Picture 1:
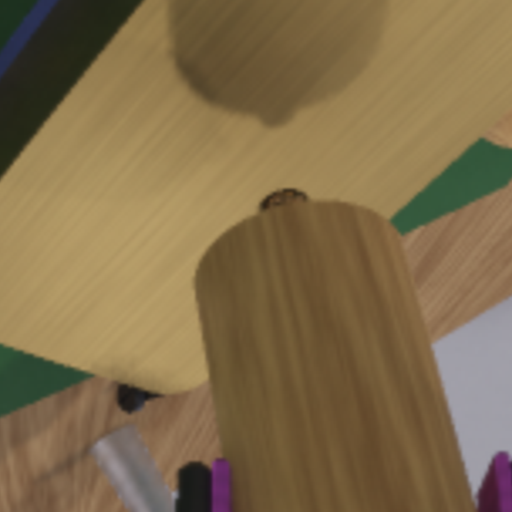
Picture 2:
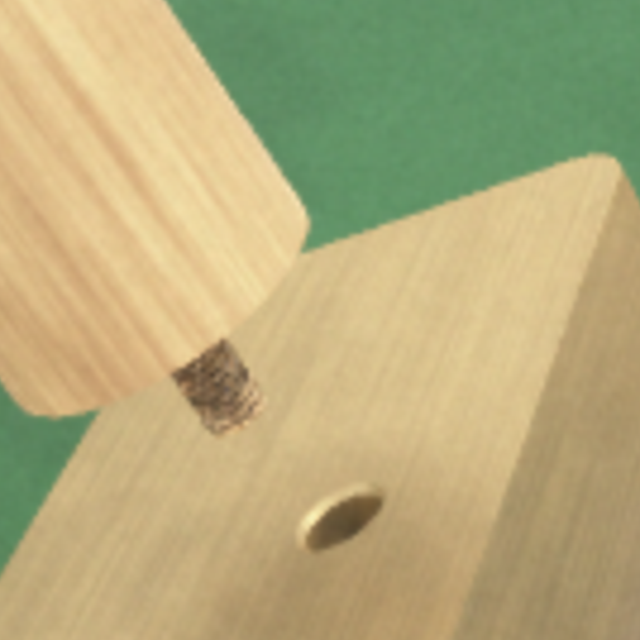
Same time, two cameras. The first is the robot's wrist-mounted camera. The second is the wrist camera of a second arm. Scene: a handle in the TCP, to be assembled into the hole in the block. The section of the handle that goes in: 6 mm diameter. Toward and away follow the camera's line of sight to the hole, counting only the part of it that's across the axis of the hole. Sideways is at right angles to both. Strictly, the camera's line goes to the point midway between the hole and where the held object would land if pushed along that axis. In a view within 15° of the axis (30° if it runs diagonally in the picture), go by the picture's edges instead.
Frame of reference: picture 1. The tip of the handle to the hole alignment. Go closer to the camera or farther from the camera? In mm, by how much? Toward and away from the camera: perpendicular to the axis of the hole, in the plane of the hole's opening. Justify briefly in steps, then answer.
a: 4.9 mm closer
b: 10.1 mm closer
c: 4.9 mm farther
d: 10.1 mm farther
Picture 1: tip at (285, 205), hole at (284, 208)
Picture 2: tip at (239, 415), hole at (340, 516)
Let g be the gap along the axis, d the offset away from picture 1's camera, and s the offset to the right in picture 1
s ≈ 0.2 mm
In picture 1 it looks -0.4 mm out along the axis: 0.74 g + 0.68 d = -0.4
In picture 2 it looks 12.3 mm out along the axis: 0.89 g - 0.44 d + 0.12 s = 12.3
Solving: g = 8.8 mm, d = -10.1 mm
Answer: d
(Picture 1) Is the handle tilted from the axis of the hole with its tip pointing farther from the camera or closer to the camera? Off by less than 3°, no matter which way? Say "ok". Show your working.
If it were straight, the handle would be seen about 47° from end-on
It's seen about 48° from end-on
Its back end leans 48 - 47 = 1° farther from the camera, so its tip points closer to the camera
Answer: ok
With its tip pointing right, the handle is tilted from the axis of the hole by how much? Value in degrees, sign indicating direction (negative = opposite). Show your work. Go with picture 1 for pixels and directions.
Tip at (285, 205)
30 mm back along its center line: (323, 377)
If it were straight, that would be at (329, 373)
The difference has a component of 6.7 px left
At about 7.9 px/mm, that's 6.7 / 7.9 = 0.8 mm
Its back end leans asin(0.8 / 30) = 2° that way, so its tip points right
Answer: 2
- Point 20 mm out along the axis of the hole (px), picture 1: (310, 306)
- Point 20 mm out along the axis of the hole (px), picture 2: (219, 334)
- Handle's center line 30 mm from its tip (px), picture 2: (44, 139)
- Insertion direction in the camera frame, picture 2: [0.46, 0.75, 0.48]
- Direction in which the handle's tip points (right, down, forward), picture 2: [0.48, 0.73, 0.50]
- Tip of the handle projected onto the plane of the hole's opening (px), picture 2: (289, 490)
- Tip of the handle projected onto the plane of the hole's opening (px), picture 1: (274, 164)
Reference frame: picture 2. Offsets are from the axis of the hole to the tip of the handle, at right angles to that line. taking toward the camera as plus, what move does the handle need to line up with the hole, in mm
+9.9 mm
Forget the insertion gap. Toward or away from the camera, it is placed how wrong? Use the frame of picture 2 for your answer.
Too far away from the camera
